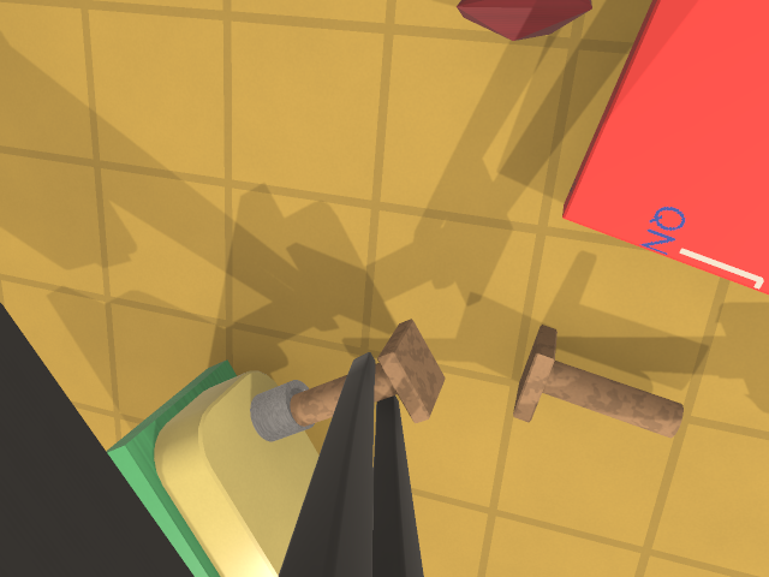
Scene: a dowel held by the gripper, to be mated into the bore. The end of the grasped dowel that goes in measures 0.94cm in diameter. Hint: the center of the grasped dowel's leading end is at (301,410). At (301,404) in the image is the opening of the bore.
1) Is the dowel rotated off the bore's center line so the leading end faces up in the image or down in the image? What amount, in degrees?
Up, 1°

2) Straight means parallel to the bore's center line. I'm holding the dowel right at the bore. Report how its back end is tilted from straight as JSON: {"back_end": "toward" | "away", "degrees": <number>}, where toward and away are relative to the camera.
{"back_end": "toward", "degrees": 2}

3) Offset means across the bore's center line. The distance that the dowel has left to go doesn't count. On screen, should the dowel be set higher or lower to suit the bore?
higher

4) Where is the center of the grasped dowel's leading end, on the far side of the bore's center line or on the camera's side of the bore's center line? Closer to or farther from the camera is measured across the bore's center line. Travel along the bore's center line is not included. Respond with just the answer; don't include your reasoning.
Camera's side

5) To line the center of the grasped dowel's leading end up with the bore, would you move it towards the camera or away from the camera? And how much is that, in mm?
Away, 4.6 mm
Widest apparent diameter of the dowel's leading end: 34 px
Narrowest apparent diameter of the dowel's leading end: 20 px
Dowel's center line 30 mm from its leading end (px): (390,377)
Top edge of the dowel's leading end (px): (295,394)
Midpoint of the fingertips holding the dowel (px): (376,379)
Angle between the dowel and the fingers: 71°
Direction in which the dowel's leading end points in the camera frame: [-0.83, 0.36, 0.43]
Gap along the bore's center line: 2.2 mm
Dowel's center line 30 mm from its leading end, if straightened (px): (391,376)
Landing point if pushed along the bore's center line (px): (294,412)
